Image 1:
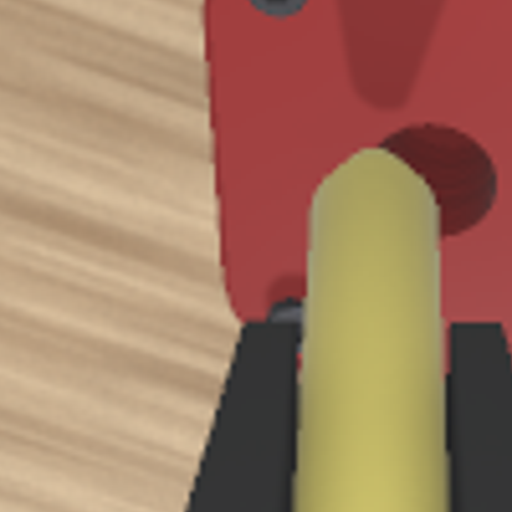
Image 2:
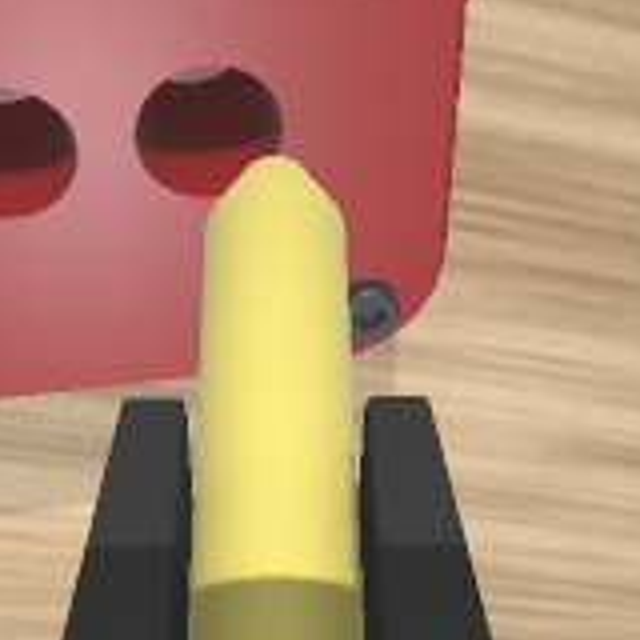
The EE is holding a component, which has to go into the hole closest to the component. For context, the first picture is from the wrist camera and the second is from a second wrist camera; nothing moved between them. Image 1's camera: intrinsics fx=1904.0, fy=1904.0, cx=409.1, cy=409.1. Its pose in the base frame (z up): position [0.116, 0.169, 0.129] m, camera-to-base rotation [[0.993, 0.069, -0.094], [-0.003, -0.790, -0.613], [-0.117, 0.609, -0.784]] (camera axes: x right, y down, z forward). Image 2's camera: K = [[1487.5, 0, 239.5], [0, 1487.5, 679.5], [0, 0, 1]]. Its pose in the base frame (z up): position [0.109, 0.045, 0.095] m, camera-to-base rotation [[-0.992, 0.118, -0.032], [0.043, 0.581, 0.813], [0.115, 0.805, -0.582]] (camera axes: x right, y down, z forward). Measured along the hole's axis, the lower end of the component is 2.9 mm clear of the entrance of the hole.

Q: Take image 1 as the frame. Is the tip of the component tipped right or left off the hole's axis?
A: left
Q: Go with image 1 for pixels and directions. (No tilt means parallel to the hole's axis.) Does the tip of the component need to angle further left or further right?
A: Further right
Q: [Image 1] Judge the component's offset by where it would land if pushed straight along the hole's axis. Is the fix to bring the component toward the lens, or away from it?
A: Away from the lens, 1.3 mm.
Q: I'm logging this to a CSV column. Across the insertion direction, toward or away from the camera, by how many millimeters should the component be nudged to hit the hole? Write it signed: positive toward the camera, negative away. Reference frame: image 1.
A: -1.3
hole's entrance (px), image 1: x=431, y=181
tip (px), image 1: x=374, y=174
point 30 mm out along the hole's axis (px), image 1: x=375, y=449
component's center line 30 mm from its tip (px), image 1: x=371, y=454
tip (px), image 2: x=274, y=185
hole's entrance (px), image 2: x=209, y=133
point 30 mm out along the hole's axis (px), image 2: x=270, y=491
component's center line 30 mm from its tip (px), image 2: x=275, y=556
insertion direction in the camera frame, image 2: [-0.11, -0.81, 0.58]
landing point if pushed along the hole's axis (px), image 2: x=268, y=156
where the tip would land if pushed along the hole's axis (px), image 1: x=379, y=153
